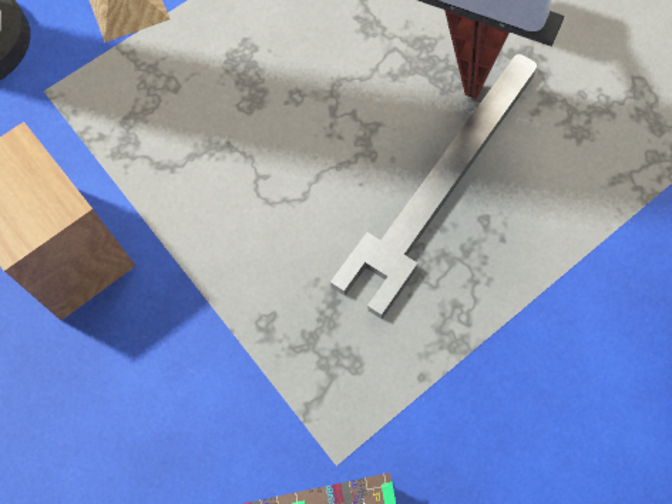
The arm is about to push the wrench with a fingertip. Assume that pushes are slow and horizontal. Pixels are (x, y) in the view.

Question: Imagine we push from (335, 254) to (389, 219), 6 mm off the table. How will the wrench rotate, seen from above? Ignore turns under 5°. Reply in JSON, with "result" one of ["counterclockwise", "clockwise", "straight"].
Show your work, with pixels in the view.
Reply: In the view, it goes mostly right.
The center of mass is at (438, 185).
The push's line passes through the center of mass.
Pushing right, through the center of mass, slides it with almost no turn.
Answer: {"result": "straight"}
